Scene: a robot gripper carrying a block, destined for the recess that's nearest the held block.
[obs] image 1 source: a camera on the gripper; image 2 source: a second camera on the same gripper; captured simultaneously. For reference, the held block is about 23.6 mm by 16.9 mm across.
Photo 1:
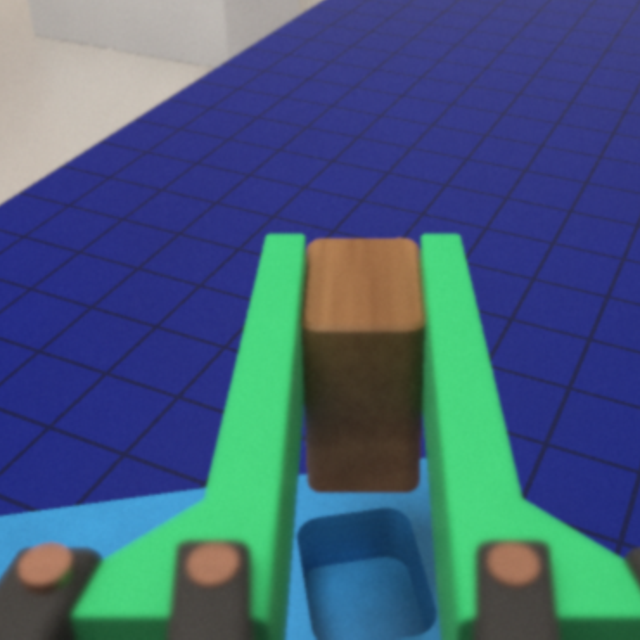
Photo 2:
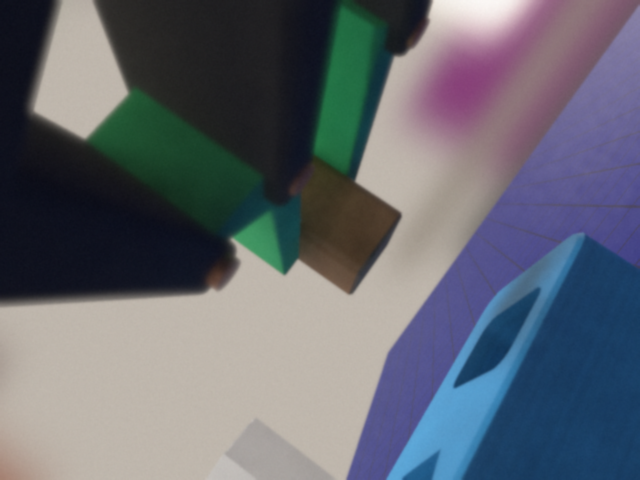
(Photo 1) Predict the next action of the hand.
Turn the block 11 deg counterclockwise, as seen from its rear end. Then push it straight in.
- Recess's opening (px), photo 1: (363, 572)
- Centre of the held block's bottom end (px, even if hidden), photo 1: (363, 441)
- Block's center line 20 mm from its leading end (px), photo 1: (363, 338)
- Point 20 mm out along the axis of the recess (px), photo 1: (363, 490)
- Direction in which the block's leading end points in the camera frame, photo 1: [0.00, 0.87, 0.50]
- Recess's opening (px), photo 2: (494, 340)
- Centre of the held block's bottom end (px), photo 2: (375, 257)
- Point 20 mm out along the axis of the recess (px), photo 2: (416, 286)
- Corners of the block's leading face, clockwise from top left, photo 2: (403, 214), (387, 244), (351, 295), (360, 273)
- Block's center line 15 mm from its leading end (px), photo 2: (320, 220)
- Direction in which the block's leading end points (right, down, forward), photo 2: [0.81, 0.56, -0.15]
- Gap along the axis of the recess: 31 mm
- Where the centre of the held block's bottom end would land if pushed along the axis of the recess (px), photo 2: (494, 340)
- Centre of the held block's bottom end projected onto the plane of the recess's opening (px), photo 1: (363, 572)

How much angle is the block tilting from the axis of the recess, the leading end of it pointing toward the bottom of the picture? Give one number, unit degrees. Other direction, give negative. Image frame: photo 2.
0
